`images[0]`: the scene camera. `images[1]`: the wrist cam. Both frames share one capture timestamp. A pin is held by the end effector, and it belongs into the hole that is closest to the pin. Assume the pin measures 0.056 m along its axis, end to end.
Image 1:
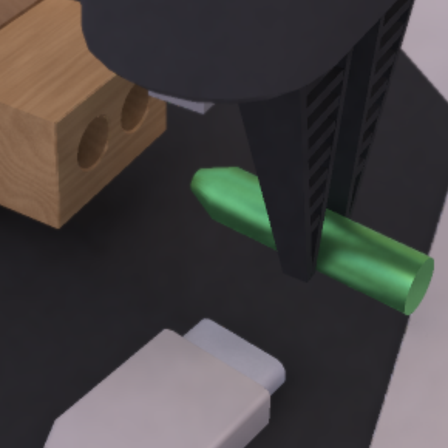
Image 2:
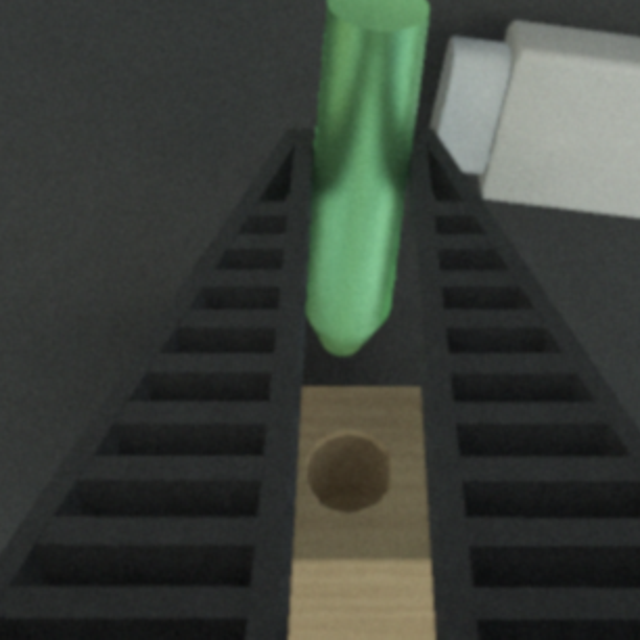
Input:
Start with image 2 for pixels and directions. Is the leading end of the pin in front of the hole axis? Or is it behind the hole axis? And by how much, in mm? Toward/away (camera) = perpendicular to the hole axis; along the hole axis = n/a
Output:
0 mm
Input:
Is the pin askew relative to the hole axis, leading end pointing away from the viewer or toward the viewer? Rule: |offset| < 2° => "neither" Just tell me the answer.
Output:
neither
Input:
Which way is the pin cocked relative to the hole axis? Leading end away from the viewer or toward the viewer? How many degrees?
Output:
Toward, 1°
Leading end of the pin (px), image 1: [198, 180]
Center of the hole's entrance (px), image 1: [94, 142]
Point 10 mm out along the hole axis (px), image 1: [130, 156]
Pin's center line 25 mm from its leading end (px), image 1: [292, 225]
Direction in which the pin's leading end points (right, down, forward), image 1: [-0.82, -0.33, 0.46]
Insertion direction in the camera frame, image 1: [-0.87, -0.28, 0.40]
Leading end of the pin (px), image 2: [341, 339]
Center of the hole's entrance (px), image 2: [348, 469]
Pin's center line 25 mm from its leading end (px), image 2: [356, 202]
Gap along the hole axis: 27 mm
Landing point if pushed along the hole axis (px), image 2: [343, 468]
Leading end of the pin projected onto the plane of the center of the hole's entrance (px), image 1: [97, 141]
